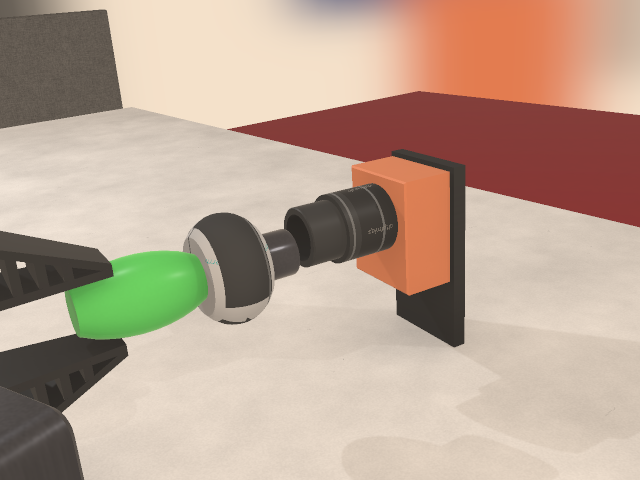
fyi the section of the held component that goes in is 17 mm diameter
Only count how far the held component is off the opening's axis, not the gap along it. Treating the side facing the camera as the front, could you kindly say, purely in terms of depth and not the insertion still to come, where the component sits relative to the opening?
In front of it
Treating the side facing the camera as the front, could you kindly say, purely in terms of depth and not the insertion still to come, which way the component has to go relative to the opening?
Toward the back
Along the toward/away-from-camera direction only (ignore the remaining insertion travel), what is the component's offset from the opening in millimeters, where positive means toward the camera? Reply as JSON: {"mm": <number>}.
{"mm": 7.7}
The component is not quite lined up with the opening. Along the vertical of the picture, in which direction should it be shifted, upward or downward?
Upward
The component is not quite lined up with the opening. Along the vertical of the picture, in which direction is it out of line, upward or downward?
Downward
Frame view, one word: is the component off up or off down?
down
